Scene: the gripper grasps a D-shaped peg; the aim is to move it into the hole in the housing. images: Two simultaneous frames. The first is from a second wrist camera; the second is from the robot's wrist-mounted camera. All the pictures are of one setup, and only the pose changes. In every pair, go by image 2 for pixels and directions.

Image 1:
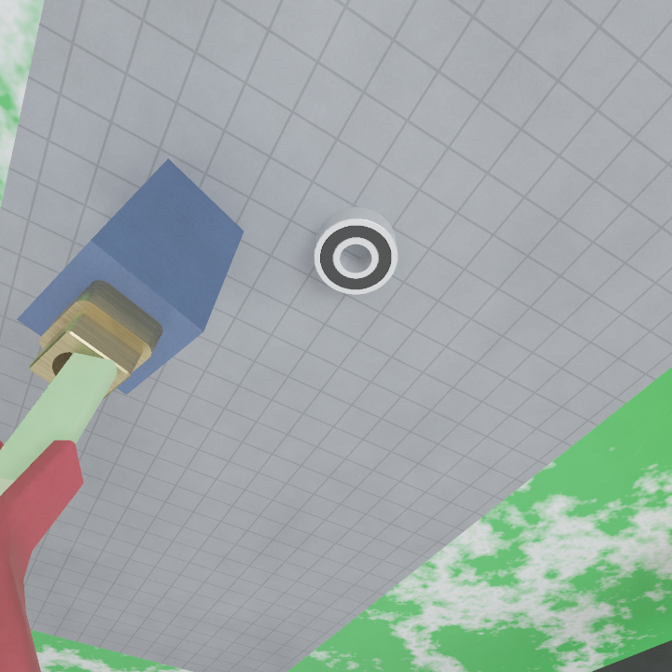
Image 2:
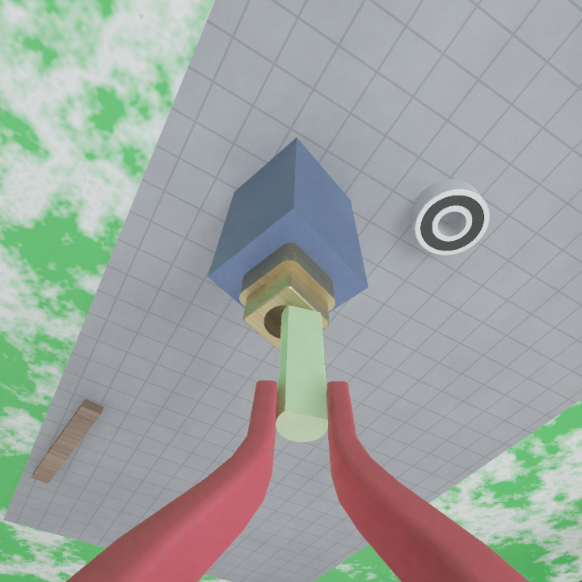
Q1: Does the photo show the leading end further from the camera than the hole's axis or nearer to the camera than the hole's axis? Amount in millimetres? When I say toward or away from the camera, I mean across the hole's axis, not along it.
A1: nearer, 2.0 mm
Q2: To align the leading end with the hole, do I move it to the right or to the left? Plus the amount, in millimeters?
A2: left, 3.9 mm
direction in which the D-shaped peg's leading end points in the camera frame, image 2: [0.02, -0.55, 0.83]
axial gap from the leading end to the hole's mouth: 0.3 mm

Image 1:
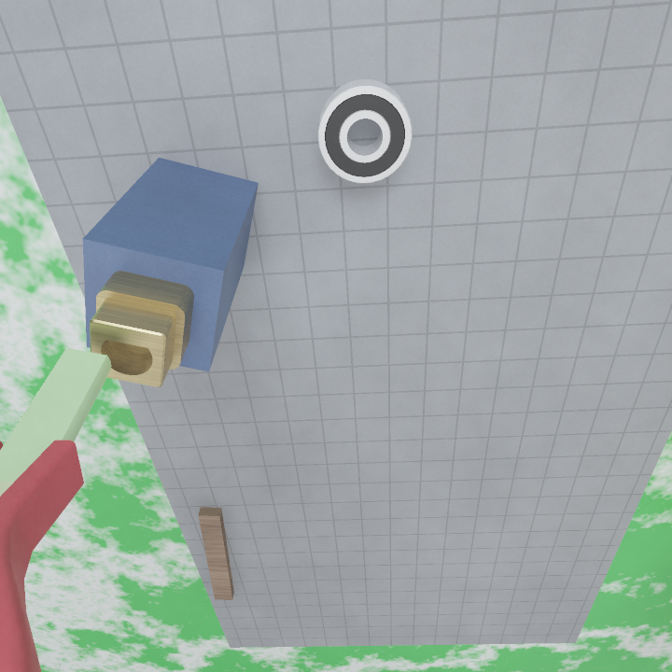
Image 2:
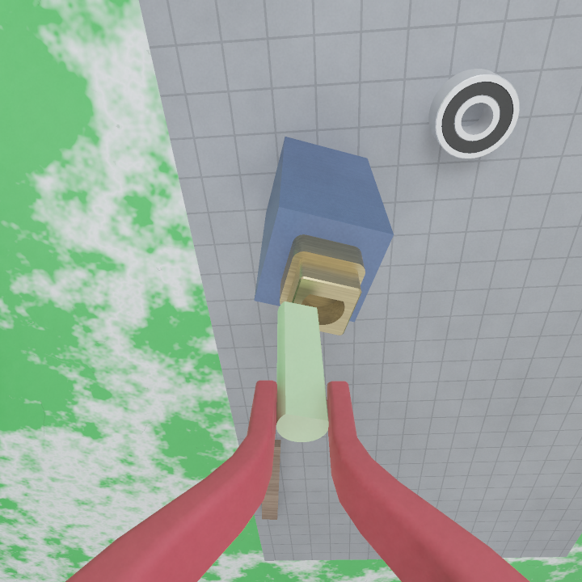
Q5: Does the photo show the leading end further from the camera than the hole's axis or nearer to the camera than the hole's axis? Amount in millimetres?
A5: nearer, 2.4 mm
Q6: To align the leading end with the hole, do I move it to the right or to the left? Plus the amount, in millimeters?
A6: right, 6.6 mm
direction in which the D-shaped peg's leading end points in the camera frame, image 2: [-0.02, -0.60, 0.80]
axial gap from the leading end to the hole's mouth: 4.8 mm

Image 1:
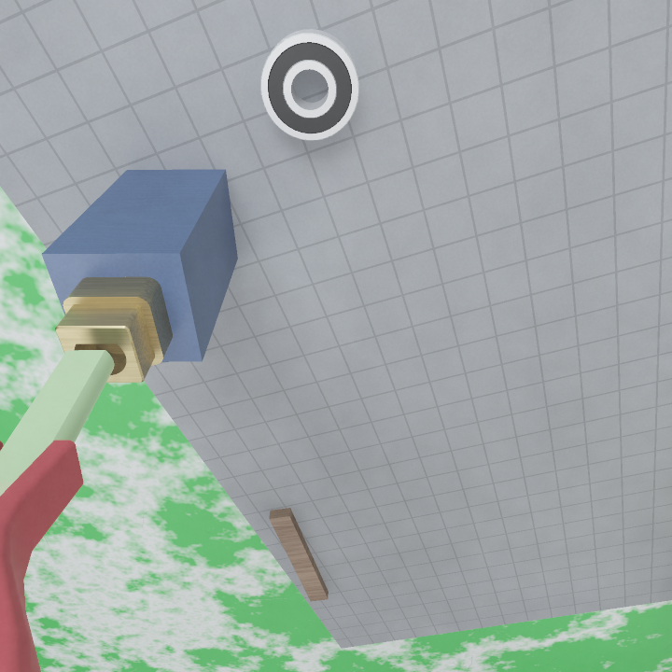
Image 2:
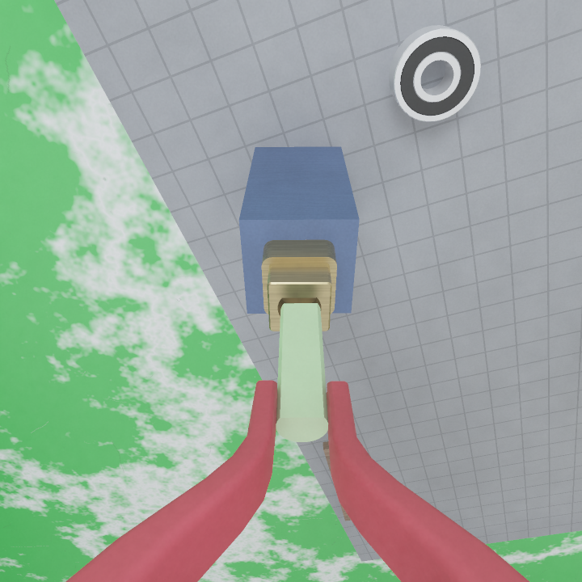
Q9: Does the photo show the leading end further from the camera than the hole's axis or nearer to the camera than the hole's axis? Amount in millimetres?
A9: nearer, 2.6 mm
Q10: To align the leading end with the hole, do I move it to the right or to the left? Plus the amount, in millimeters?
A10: left, 0.3 mm
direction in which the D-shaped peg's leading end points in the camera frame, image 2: [0.01, -0.61, 0.79]
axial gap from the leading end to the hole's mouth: 4.8 mm
